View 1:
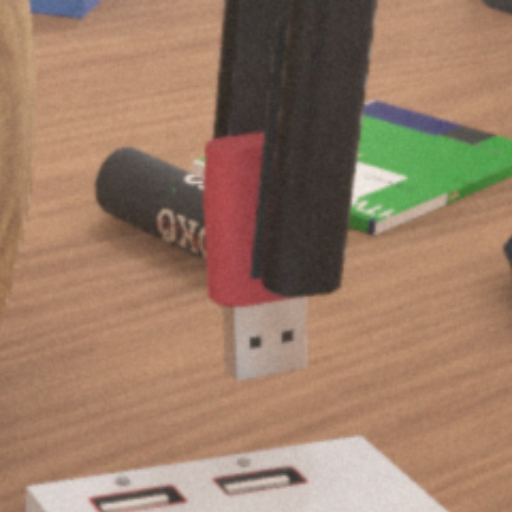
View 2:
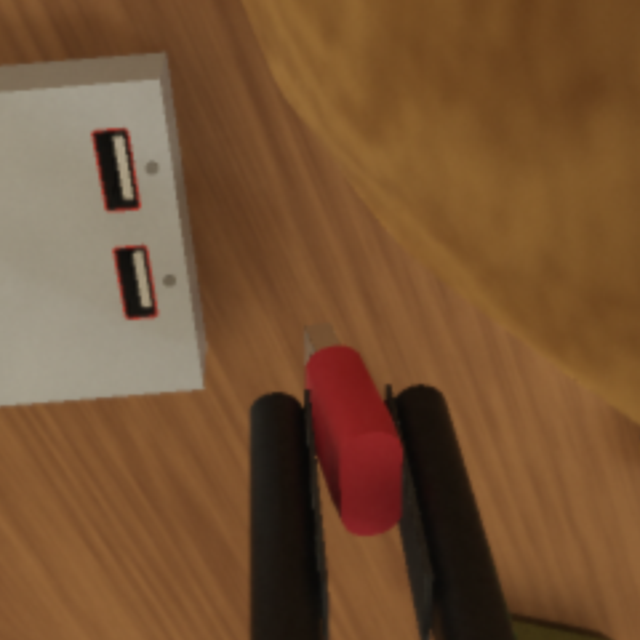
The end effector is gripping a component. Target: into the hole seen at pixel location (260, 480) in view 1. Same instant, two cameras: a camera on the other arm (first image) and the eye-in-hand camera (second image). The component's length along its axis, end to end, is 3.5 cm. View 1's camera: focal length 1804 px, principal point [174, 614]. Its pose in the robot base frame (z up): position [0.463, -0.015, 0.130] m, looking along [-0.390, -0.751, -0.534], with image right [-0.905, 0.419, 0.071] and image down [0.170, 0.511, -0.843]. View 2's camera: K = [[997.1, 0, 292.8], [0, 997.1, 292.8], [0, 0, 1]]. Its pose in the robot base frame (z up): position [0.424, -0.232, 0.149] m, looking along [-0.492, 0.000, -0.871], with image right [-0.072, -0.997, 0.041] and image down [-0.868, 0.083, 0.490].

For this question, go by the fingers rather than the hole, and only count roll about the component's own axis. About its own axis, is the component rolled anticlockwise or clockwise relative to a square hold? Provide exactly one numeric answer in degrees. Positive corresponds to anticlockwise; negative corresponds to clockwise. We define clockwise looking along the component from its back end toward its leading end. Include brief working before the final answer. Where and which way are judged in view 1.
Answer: Across its leading end, its midline runs from [230, 378] to [301, 364]
Square in the fingers, that would run from [230, 378] to [301, 364]
So it's rolled about 0°
Answer: 0

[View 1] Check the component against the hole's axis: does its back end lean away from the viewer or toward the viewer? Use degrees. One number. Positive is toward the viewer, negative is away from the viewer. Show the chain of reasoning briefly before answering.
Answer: If it were straight, the component would be seen about 66° from end-on
It's seen about 71° from end-on
Its back end leans 71 - 66 = 5° away from the viewer, so its leading end points toward the viewer
Answer: -5

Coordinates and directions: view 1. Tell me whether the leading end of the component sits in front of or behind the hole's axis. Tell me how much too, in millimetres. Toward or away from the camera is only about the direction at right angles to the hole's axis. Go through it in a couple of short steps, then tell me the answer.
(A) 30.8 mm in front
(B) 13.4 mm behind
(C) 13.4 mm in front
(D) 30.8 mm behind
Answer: View 1: leading end at [266, 371], hole at [260, 480]
View 2: leading end at [318, 356], hole at [136, 283]
Let g be the gap along the axis, d the offset away from view 1's camera, and s the offset to the right in view 1
s ≈ -0.9 mm
In view 1 it looks 16.6 mm out along the axis: 0.88 g + 0.47 d = 16.6
In view 2 it looks 30.4 mm across the axis (right is positive): 0.98 d - 0.2 s = 30.4
Solving: g = 2.4 mm, d = 30.8 mm
Answer: D

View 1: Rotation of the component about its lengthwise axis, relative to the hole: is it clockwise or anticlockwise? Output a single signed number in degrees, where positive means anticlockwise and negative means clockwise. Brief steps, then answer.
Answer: Across its leading end, its midline runs from [230, 378] to [301, 364]
Matched to the hole, that would run from [230, 378] to [300, 364]
So it's rolled about 2° clockwise
Answer: -2

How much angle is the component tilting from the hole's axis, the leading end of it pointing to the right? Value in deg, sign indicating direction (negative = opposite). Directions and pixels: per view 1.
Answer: 7

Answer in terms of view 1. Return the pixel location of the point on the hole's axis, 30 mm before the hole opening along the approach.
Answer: [282, 276]

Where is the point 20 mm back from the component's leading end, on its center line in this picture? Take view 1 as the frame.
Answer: [262, 242]

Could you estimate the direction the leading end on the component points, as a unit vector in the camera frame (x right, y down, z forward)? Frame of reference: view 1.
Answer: [0.05, 0.89, 0.45]

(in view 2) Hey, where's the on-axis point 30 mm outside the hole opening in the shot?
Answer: [113, 396]

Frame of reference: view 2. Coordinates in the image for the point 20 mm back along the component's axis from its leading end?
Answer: [346, 423]

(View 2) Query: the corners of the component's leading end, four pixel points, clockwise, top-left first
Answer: [303, 324], [331, 321], [333, 387], [306, 391]

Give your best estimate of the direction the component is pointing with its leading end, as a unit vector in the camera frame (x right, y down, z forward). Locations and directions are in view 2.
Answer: [-0.17, -0.41, 0.90]

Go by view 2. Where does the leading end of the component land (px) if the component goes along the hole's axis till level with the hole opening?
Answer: [317, 348]

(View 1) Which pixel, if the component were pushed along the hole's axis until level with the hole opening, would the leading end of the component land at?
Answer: [264, 386]

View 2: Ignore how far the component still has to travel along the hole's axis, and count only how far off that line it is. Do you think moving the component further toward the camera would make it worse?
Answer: No

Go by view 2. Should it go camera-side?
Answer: Yes.
